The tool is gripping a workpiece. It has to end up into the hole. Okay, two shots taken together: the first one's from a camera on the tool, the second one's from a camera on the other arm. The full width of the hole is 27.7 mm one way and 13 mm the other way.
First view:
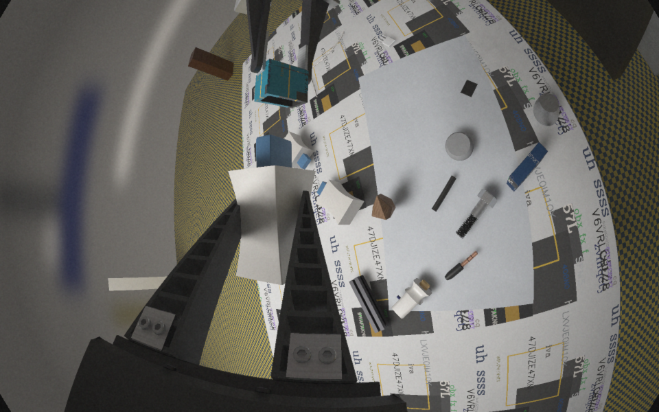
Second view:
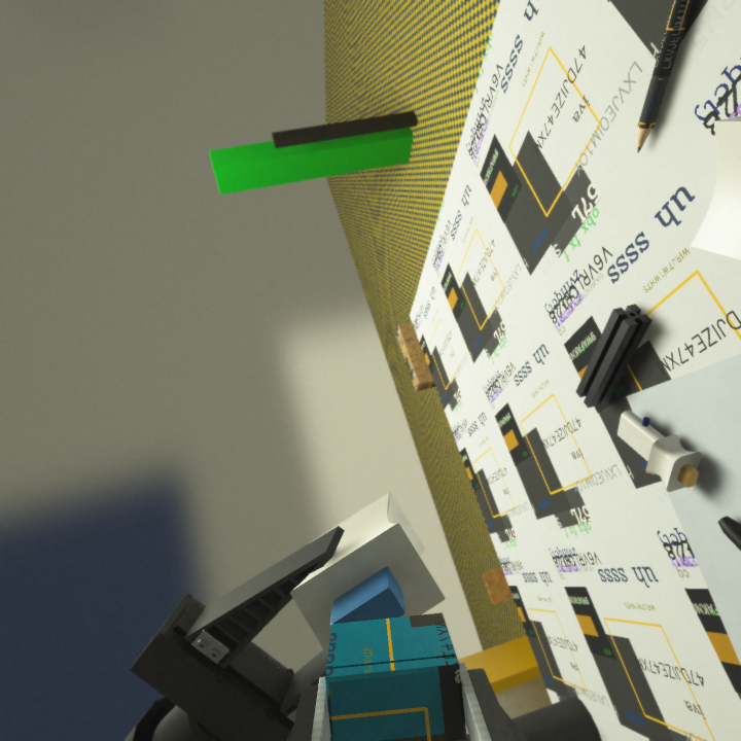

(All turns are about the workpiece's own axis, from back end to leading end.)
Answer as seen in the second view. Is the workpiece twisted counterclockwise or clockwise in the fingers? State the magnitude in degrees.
21° clockwise
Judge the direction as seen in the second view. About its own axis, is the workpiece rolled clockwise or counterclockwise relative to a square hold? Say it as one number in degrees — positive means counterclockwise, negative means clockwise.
-21
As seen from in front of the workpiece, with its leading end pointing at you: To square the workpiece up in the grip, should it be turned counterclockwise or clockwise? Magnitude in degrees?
21° counterclockwise
